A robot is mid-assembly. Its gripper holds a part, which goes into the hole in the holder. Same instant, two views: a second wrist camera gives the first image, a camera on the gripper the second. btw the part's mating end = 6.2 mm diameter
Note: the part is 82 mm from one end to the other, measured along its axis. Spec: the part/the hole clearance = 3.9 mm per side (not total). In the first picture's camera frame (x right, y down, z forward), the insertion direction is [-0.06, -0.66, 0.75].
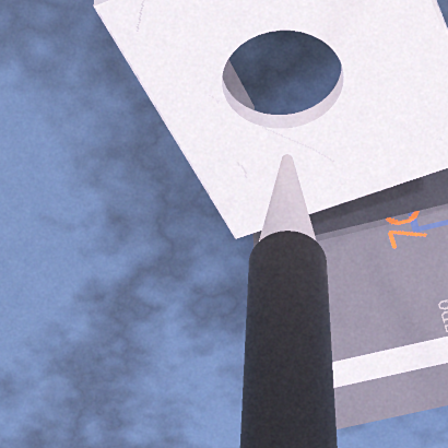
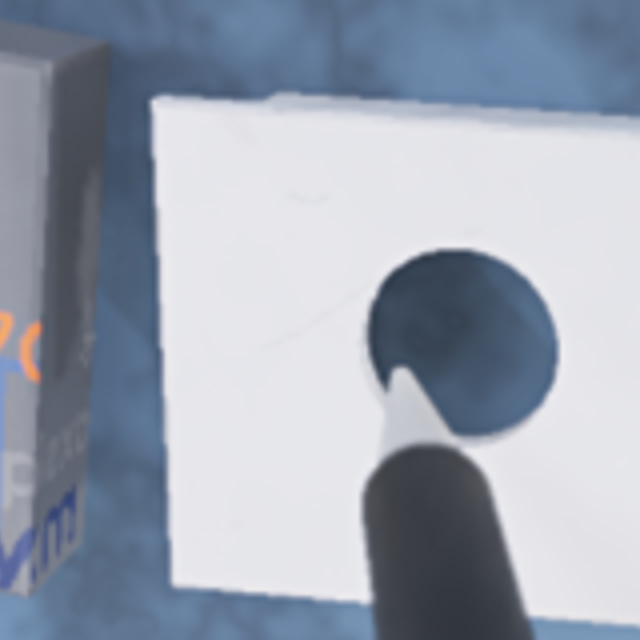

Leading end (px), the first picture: (287, 159)
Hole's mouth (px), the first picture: (282, 80)
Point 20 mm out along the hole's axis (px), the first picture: (293, 196)
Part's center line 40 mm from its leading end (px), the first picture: (288, 377)
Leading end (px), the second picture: (401, 377)
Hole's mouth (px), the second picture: (458, 350)
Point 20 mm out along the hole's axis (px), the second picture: (408, 433)
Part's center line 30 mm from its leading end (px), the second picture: (438, 563)
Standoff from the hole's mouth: 11.4 mm
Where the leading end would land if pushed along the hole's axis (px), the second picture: (431, 334)
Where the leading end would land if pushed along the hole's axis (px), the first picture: (281, 96)
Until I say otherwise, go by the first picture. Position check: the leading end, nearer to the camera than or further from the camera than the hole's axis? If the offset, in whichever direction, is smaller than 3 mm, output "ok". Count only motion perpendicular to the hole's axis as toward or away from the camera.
ok
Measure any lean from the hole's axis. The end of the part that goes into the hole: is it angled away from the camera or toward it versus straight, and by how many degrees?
Away from the camera, 14.0°
